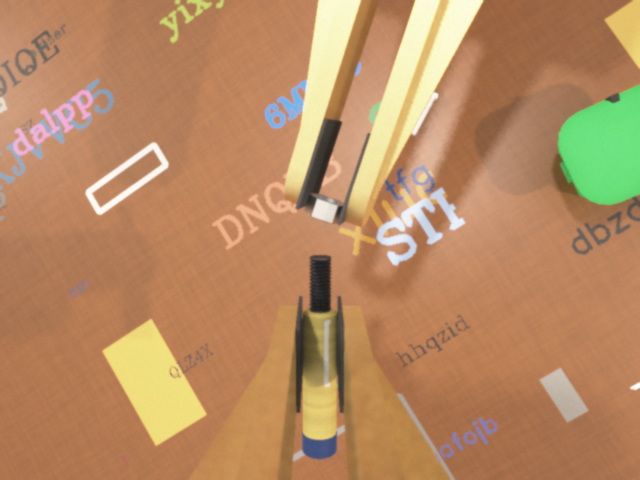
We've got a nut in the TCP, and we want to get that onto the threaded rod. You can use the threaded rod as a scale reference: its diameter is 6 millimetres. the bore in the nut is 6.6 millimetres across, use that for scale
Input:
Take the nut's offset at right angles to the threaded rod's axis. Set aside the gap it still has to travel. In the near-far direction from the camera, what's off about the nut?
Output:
It's too far from the camera.
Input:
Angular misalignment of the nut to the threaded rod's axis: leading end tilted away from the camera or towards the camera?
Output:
away
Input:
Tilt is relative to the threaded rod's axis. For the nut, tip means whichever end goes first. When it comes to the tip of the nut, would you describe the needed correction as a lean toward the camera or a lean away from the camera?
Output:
Toward
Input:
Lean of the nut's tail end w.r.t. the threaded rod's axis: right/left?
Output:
right
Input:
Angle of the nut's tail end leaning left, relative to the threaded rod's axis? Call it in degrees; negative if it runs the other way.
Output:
-18
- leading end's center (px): (322, 217)
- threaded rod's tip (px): (320, 256)
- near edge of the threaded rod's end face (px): (320, 258)
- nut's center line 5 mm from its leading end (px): (328, 200)
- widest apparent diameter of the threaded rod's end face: 22 px
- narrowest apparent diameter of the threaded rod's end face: 4 px
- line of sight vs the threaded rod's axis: 79 deg
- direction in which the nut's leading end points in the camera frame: [-0.31, 0.93, 0.22]
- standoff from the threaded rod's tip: 0.98 cm
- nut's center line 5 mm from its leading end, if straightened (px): (323, 199)
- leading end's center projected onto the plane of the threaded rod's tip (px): (322, 254)
